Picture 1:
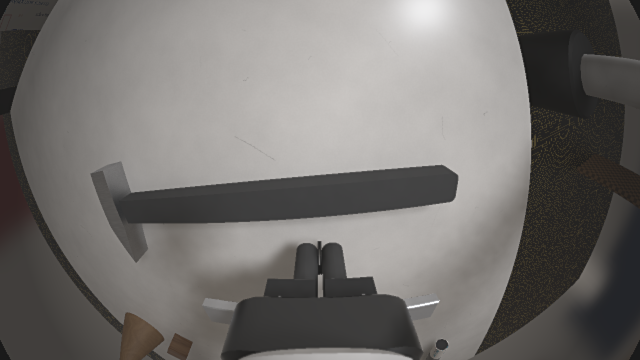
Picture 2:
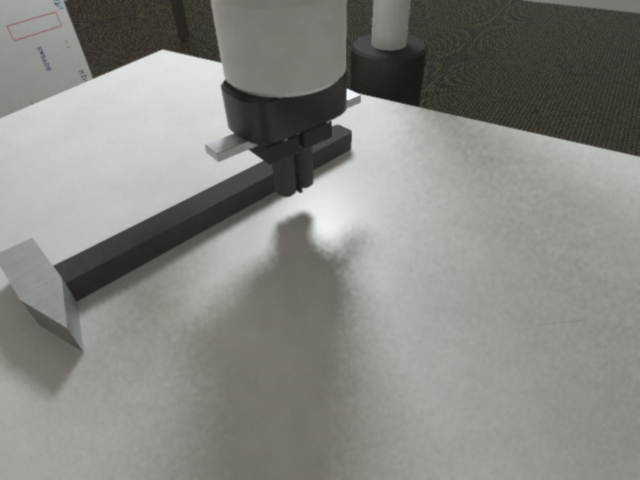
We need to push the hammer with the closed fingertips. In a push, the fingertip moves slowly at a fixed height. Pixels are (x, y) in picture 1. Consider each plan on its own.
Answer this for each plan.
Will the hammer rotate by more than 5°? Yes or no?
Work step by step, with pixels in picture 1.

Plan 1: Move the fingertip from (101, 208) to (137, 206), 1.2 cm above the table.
Center of mass: (133, 205)
The line of the push goes through the center of mass.
That leaves almost no lever to turn it.
Answer: No

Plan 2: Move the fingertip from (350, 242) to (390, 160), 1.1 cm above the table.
Center of mass: (133, 205)
Looking along the push, its line passes 16.4 cm right of the center of mass.
Pushing on the right turns it counterclockwise.
Answer: Yes

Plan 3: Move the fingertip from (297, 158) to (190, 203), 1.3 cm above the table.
Center of mass: (133, 205)
Looking along the push, its line passes 1.7 cm left of the center of mass.
Pushing on the left turns it clockwise.
Answer: Yes

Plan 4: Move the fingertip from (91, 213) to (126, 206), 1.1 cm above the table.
Center of mass: (133, 205)
Looking along the push, its line passes 0.1 cm left of the center of mass.
That leaves almost no lever to turn it.
Answer: No

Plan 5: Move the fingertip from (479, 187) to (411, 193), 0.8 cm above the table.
Center of mass: (133, 205)
Looking along the push, its line passes 0.1 cm right of the center of mass.
That leaves almost no lever to turn it.
Answer: No

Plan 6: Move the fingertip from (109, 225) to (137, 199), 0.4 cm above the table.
Center of mass: (133, 205)
Looking along the push, its line passes 0.2 cm left of the center of mass.
That leaves almost no lever to turn it.
Answer: No

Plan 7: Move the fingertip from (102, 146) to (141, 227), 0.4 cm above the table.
Center of mass: (133, 205)
Looking along the push, its line passes 1.4 cm right of the center of mass.
Pushing on the right turns it counterclockwise.
Answer: Yes

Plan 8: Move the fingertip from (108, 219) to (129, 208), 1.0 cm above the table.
Center of mass: (133, 205)
The line of the push goes through the center of mass.
That leaves almost no lever to turn it.
Answer: No
